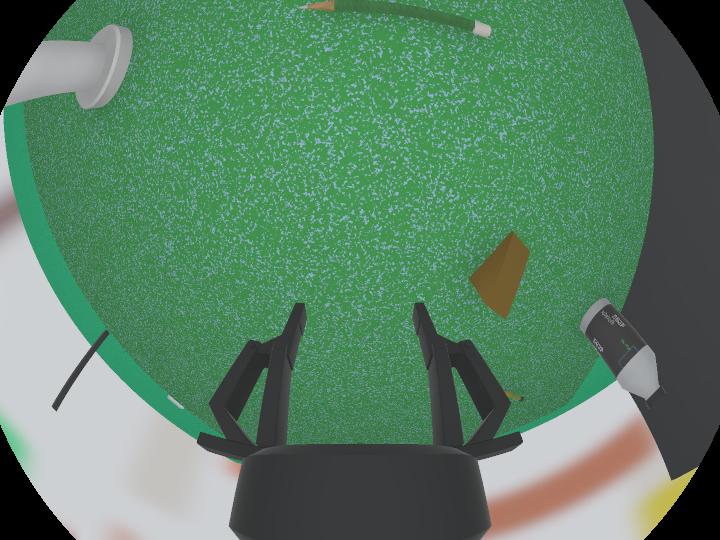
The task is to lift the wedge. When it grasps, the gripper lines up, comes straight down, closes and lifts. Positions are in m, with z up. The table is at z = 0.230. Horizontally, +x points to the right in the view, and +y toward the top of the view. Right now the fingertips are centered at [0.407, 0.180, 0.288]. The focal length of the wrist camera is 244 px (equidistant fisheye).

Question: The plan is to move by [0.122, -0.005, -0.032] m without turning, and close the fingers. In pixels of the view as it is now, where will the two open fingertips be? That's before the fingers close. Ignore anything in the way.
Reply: [471, 286] and [534, 284]

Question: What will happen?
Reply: It slips out of the fingers as they lift.

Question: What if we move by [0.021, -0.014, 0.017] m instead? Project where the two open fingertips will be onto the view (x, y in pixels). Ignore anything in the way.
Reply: [338, 347] and [446, 343]

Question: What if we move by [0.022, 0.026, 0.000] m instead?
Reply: [338, 275] and [454, 275]

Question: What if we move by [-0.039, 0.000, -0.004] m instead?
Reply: [251, 304] and [351, 306]

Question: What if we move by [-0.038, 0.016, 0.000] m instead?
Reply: [244, 288] and [351, 290]

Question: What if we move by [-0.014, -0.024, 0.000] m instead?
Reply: [291, 336] and [388, 338]

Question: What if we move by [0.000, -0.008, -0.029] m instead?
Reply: [314, 293] and [404, 293]

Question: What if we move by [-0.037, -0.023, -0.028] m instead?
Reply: [270, 309] and [354, 310]

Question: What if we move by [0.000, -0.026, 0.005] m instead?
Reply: [309, 344] and [409, 344]
